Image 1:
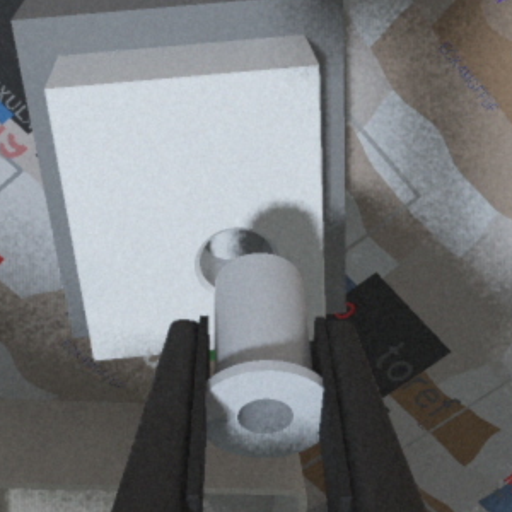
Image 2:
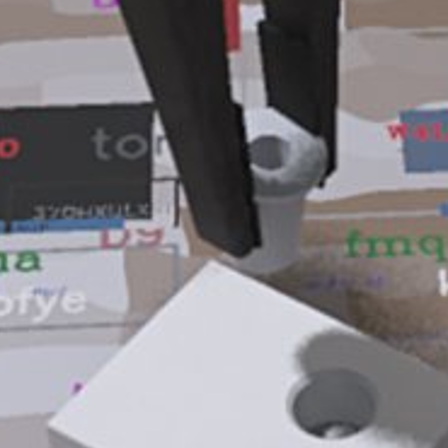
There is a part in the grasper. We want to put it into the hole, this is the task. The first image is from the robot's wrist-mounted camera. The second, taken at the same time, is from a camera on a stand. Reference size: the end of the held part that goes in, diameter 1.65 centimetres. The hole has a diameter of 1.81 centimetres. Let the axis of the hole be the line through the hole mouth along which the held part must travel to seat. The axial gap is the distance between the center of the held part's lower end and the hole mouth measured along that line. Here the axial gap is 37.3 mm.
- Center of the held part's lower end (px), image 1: (258, 285)
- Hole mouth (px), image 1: (237, 264)
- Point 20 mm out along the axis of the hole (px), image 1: (243, 314)
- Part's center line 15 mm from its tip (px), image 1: (261, 347)
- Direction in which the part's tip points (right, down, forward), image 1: [-0.01, -0.60, 0.80]
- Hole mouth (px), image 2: (333, 403)
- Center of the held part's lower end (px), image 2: (260, 240)
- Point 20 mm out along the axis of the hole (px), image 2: (330, 341)
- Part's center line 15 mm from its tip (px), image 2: (265, 196)
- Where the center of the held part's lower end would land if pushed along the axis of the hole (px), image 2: (269, 360)
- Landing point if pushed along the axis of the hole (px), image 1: (243, 194)
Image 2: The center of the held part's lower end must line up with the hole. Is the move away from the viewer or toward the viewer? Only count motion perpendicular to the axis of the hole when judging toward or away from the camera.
Toward
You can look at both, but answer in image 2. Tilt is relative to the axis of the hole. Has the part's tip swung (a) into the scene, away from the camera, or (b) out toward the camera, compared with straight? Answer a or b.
a
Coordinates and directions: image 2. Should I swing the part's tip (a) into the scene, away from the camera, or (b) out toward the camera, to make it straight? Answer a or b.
b
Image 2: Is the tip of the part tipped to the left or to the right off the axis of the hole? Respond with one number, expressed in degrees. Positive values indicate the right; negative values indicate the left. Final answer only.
-5.9
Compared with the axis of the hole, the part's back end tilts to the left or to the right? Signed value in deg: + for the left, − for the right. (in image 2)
-5.9
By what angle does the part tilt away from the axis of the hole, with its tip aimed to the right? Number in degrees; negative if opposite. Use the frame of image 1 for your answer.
4.1
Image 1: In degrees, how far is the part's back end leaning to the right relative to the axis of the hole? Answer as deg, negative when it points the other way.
-4.1
